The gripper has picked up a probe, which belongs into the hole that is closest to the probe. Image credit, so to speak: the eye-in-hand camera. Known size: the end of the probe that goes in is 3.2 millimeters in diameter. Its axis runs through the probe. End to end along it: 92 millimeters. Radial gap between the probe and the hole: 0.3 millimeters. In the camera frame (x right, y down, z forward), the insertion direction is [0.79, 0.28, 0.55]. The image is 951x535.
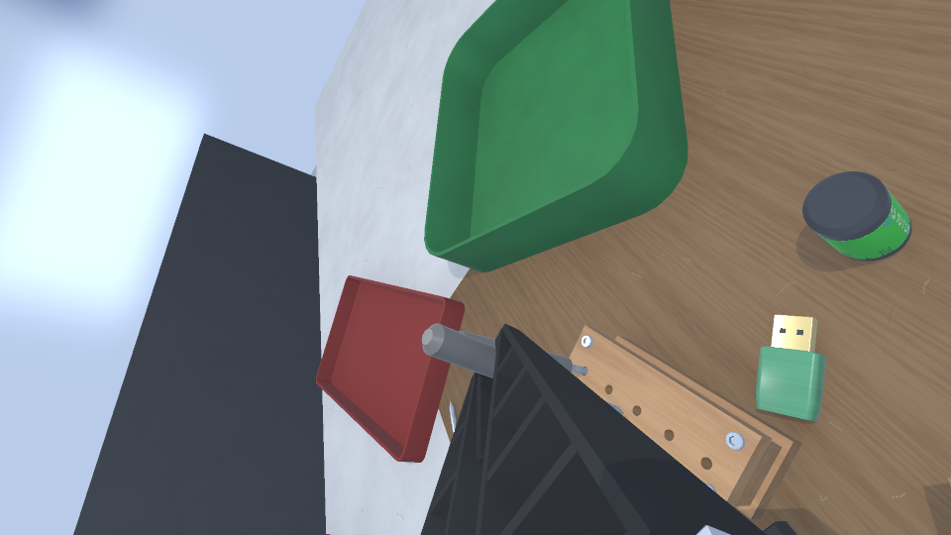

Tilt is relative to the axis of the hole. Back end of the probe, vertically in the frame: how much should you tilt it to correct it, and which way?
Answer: 6°, down

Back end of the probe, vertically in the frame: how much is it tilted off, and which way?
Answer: 6°, up

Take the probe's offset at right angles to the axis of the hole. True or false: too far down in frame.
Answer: True

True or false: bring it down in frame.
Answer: False

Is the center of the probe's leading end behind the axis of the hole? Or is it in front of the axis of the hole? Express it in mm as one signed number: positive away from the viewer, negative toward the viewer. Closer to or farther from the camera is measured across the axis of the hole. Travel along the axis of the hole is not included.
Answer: -2.3

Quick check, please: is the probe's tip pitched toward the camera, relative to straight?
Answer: No

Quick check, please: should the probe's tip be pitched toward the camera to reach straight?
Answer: Yes

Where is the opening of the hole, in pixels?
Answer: [636, 410]

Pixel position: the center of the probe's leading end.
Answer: [623, 413]

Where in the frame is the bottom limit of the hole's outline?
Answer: [636, 415]

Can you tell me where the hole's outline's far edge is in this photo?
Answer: [632, 409]

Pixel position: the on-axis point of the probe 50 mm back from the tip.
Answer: [535, 379]

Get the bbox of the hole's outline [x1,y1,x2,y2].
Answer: [632, 405, 641, 415]

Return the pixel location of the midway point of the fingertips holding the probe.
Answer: [494, 354]

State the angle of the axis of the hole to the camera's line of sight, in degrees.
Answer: 34°

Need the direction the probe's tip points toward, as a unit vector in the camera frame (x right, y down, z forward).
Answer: [0.70, 0.39, 0.60]

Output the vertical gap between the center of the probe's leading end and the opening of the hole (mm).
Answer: 11.2 mm

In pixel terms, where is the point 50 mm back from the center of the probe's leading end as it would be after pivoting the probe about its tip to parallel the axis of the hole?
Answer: [520, 396]

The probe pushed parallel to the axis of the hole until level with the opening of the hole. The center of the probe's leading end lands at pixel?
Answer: [641, 416]

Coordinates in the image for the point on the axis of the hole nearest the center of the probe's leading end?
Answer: [618, 407]
